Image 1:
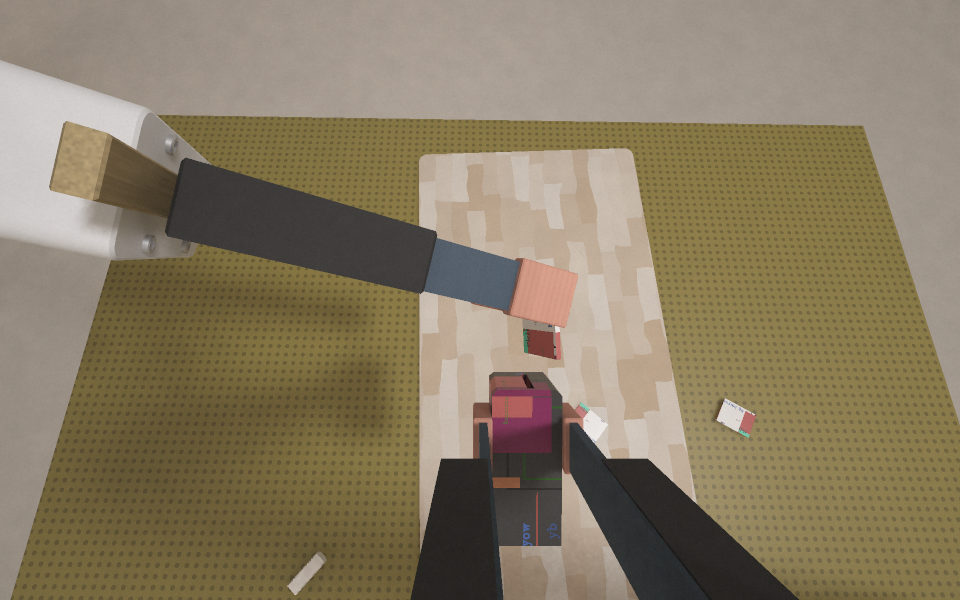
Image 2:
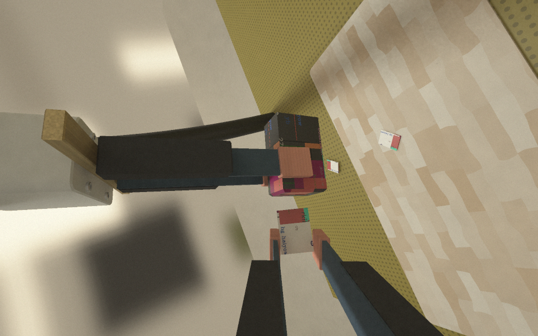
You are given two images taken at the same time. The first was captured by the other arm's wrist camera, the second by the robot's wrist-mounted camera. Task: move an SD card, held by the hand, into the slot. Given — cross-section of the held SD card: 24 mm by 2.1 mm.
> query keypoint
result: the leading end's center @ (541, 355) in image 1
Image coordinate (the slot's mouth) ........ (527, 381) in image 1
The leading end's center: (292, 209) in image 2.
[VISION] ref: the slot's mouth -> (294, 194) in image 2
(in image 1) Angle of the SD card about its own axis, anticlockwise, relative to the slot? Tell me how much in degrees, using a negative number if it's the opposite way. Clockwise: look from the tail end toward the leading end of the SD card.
25

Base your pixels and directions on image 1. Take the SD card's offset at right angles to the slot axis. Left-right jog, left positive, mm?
5.8 mm

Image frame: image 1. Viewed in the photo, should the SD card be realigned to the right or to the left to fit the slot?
Left

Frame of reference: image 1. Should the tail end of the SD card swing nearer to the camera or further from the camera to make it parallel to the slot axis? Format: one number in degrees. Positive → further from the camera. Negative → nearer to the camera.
0

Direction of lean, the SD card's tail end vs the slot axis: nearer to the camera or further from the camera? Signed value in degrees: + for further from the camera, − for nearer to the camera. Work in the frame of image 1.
0

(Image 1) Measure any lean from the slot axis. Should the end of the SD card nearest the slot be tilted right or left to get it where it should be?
left
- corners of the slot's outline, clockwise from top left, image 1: (520, 374), (526, 374), (534, 388), (527, 388)
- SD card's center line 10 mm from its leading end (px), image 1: (540, 331)
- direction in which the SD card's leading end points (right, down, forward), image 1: [0.05, 1.00, 0.02]
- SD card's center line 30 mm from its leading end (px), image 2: (297, 250)
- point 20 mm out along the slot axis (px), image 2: (296, 221)
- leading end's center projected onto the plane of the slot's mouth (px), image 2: (290, 195)
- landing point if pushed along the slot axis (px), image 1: (541, 380)

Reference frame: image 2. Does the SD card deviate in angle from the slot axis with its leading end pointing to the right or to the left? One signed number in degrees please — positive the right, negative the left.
-2

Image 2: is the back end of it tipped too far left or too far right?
right
